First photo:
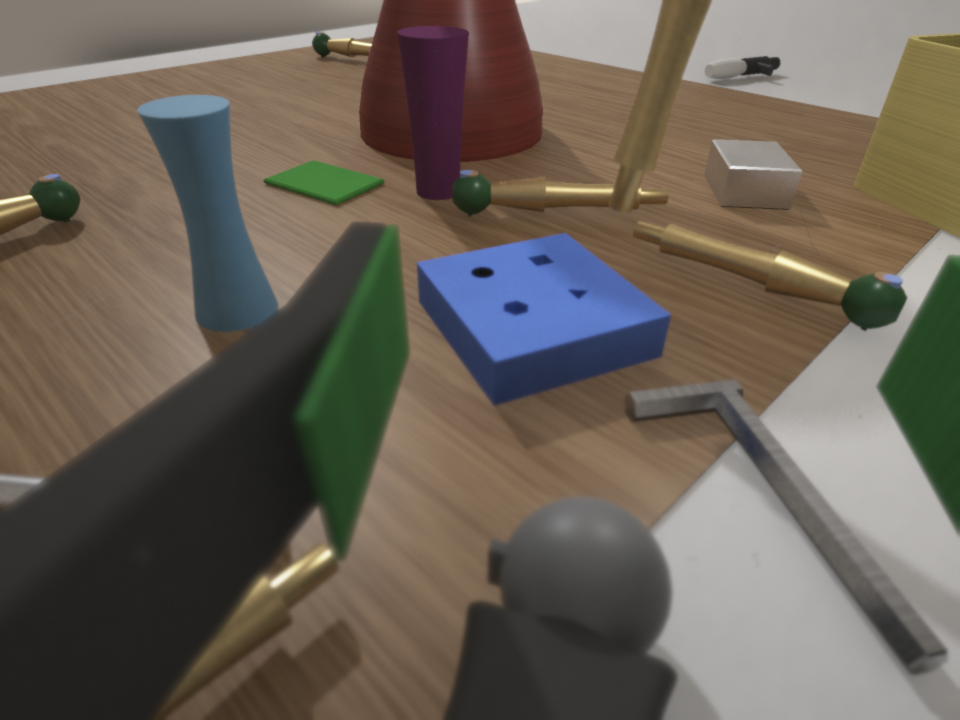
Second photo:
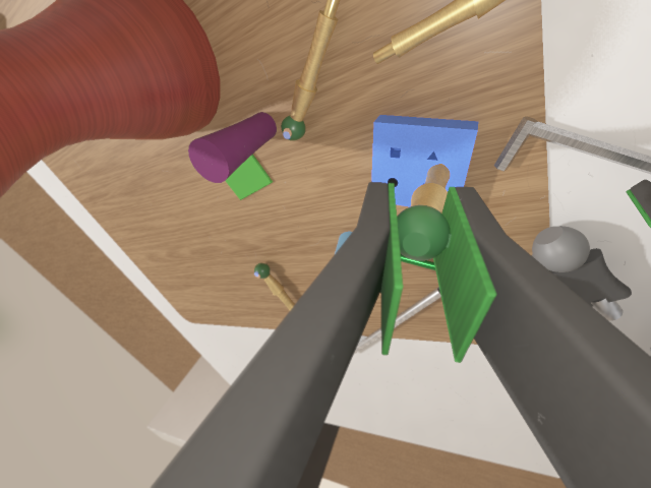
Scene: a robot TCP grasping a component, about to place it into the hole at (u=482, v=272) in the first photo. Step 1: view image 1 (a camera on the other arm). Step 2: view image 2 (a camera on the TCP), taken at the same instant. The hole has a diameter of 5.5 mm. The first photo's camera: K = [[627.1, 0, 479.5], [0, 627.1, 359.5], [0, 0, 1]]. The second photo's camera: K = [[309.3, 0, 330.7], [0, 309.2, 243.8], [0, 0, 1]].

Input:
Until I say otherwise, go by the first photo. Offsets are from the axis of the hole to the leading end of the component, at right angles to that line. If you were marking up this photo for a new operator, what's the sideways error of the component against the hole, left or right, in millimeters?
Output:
Right, 29 mm
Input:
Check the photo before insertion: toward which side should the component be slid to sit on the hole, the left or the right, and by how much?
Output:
The left, 29 mm
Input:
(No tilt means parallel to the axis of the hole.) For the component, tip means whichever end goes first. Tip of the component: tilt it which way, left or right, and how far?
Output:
10° to the right
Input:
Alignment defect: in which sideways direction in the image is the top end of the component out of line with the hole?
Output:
Right
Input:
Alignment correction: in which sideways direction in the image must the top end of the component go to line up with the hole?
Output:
Left
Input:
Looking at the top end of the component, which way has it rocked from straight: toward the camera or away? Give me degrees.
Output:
Away from the camera, 6°
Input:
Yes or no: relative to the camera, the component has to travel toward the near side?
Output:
No
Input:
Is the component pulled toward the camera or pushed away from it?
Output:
pulled
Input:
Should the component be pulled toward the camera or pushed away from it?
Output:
pushed
